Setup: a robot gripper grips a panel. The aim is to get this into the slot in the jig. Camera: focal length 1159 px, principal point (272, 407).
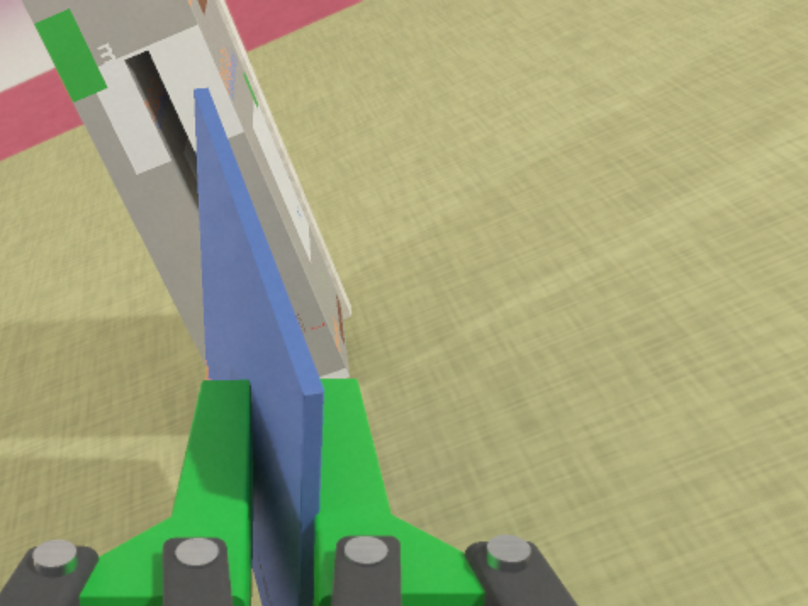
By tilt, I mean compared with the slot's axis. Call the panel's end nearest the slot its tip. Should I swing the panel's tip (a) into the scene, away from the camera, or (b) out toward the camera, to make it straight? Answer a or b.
a

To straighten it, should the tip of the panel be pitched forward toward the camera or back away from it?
The tip should be pitched back away from the camera.

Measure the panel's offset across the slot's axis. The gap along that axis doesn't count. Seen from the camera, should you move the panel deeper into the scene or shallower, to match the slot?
Shallower

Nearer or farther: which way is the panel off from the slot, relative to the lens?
Farther

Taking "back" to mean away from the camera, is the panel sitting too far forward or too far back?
too far back

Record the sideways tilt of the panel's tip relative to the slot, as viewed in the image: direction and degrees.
Left, 13°

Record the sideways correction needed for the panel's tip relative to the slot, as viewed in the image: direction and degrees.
Right, 13°

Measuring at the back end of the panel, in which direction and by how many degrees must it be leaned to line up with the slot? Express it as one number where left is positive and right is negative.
+13°

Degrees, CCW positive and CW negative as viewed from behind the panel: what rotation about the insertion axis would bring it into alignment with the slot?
21°
